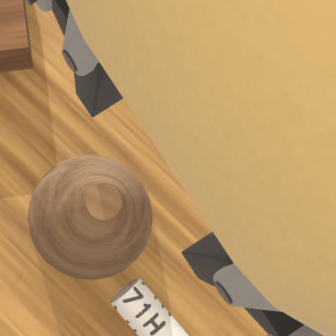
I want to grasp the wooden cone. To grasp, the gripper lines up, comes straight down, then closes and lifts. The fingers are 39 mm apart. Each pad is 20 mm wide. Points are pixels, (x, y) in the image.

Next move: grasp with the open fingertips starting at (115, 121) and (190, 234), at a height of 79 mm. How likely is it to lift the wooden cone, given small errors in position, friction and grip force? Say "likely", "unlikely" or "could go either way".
unlikely
